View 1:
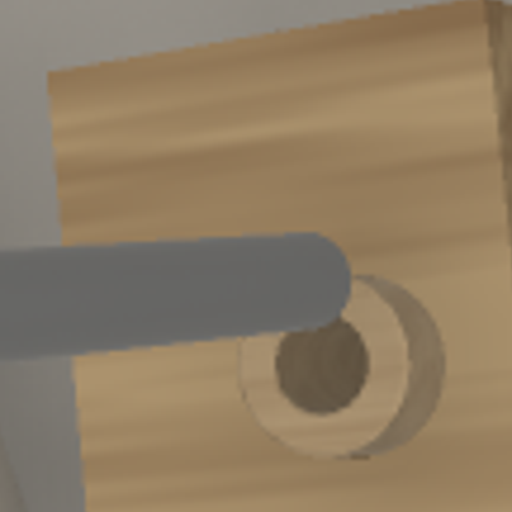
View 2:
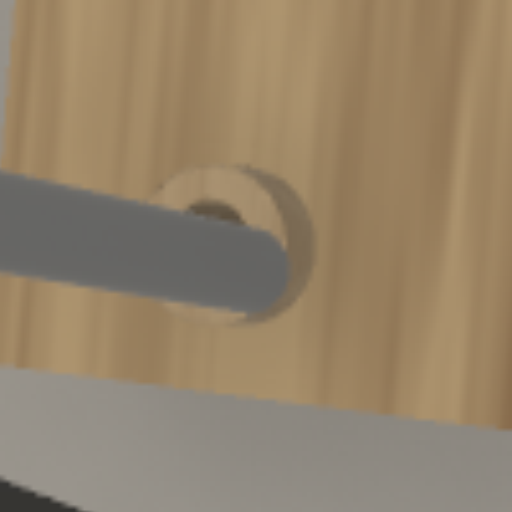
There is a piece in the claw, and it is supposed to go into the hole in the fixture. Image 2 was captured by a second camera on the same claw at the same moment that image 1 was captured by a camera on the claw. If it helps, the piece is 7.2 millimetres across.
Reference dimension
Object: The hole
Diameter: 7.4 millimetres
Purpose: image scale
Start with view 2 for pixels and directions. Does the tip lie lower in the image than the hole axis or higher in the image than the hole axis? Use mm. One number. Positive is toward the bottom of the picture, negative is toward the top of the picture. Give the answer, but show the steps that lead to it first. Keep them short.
Tip at (249, 270), hole at (207, 244)
Gap along the axis ≈ 4.8 mm
Pushed straight in, it lands at (270, 271)
Its miss has a component of 24.1 px toward the bottom of the picture
Scale that way ≈ 11.82 px/mm
Offset = 24.1 / 11.82 = 2.0 mm
Answer: +2.0
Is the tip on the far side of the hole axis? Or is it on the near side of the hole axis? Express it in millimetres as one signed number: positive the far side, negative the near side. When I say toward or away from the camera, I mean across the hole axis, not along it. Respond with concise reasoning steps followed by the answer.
View 2: tip at (249, 270), hole at (207, 244)
View 1: tip at (307, 280), hole at (319, 364)
Let g be the gap along the axis, d the offset away from view 2's camera, and s the offset downward in view 2
s ≈ 2.0 mm
In view 2 it looks -3.5 mm out along the axis: 0.38 g + 0.92 d - 0.01 s = -3.5
In view 1 it looks 1.1 mm out along the axis: 0.4 g - 0.18 d - 0.9 s = 1.1
Solving: g = 4.7 mm, d = -5.7 mm
Answer: -5.7
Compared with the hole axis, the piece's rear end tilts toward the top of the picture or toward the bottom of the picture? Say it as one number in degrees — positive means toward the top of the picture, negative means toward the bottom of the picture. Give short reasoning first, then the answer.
Tip at (249, 270)
30 mm back along its center line: (77, 236)
If it were straight, that would be at (99, 266)
The difference has a component of 29.1 px toward the top of the picture
At about 13.58 px/mm, that's 29.1 / 13.58 = 2.1 mm
Its rear end leans asin(2.1 / 30) = 4° that way, so its tip points toward the bottom of the picture
Answer: +4
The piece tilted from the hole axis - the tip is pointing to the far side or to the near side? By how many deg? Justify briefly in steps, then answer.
If it were straight, the piece would be seen about 21° from end-on
It's seen about 25° from end-on
Its rear end leans 25 - 21 = 4° to the far side, so its tip points to the near side
Answer: Near side, 4 deg
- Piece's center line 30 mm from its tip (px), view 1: (98, 298)
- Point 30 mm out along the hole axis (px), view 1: (139, 357)
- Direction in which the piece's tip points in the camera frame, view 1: [0.58, -0.03, 0.81]
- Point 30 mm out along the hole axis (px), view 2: (56, 237)
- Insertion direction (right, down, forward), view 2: [0.49, 0.08, 0.87]
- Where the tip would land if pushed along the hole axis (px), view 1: (332, 283)
